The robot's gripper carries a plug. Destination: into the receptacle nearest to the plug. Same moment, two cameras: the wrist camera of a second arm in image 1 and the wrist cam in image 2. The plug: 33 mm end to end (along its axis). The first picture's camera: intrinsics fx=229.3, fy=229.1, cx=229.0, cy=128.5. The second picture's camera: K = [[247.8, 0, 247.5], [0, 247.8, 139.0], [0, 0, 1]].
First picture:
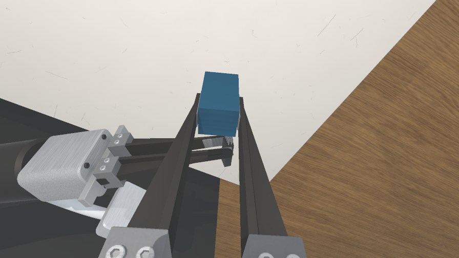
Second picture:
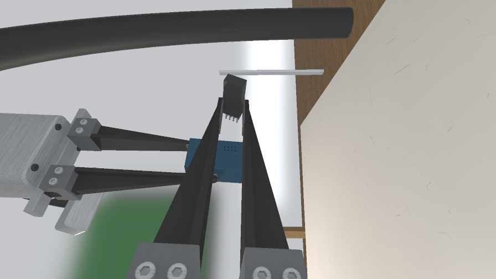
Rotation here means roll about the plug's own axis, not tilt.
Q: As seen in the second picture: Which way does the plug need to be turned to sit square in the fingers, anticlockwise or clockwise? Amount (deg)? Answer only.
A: 19.6° anticlockwise

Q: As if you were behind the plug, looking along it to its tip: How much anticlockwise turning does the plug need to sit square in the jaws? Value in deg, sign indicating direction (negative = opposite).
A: +19.6

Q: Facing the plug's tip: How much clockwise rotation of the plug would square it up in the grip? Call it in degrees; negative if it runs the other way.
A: +19.6
